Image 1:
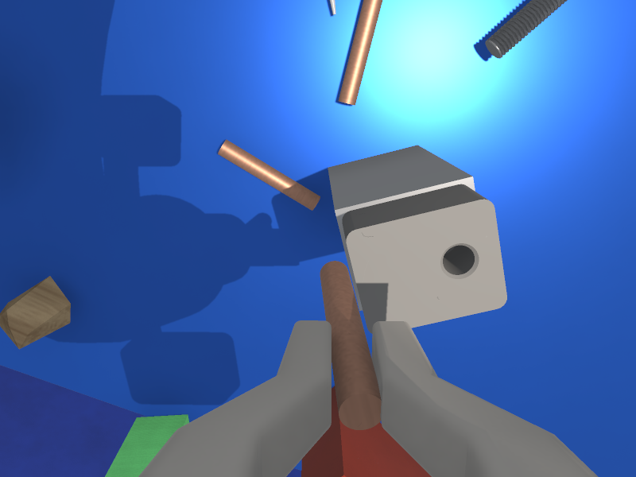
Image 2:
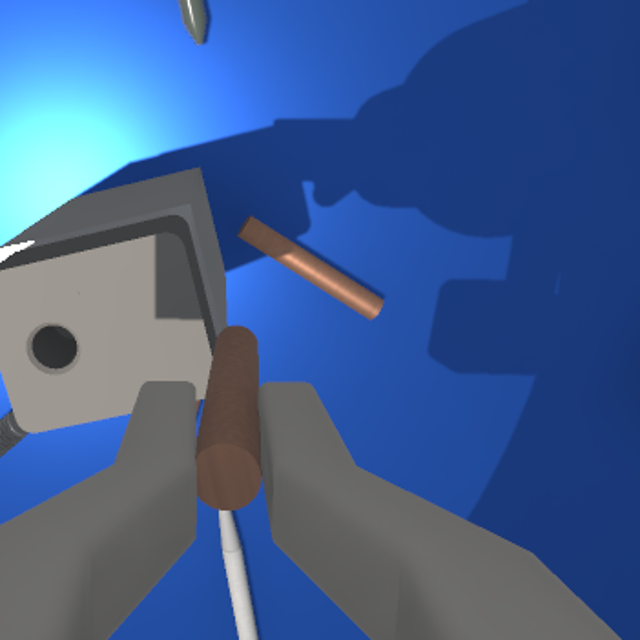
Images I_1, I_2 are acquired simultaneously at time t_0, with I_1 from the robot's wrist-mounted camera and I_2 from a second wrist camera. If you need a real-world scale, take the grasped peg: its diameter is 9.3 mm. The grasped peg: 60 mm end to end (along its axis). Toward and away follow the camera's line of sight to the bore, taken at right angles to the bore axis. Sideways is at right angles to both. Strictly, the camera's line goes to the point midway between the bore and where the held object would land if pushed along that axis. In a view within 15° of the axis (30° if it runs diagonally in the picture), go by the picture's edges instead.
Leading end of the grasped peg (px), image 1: (334, 273)
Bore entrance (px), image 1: (459, 261)
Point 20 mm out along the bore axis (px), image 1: (480, 287)
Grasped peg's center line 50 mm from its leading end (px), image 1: (354, 377)
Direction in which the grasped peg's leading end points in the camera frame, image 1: [-0.05, -0.36, 0.93]
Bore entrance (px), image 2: (53, 348)
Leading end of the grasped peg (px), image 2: (236, 346)
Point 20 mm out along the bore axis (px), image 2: (29, 384)
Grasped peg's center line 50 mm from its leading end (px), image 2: (228, 443)
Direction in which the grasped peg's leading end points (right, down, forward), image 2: [0.12, -0.13, 0.98]
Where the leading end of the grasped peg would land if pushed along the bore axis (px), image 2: (236, 340)
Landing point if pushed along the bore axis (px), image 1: (333, 270)
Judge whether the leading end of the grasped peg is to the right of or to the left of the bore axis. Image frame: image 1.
Left
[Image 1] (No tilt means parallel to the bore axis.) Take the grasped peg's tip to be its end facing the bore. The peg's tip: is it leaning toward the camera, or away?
toward
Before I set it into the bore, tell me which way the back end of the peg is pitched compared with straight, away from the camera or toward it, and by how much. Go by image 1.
Away from the camera by 5°
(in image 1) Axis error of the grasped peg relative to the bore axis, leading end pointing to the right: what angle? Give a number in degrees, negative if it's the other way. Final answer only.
-1
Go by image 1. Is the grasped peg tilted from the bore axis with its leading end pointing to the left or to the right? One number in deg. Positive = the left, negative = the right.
1
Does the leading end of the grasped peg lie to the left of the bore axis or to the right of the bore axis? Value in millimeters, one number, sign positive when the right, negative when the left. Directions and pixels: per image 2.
38.8
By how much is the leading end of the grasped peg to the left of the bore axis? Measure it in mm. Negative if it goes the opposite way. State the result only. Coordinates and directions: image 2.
-38.8
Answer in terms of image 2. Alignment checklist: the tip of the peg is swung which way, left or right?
right
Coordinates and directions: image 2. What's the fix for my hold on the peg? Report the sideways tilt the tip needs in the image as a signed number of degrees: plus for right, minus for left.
-4°
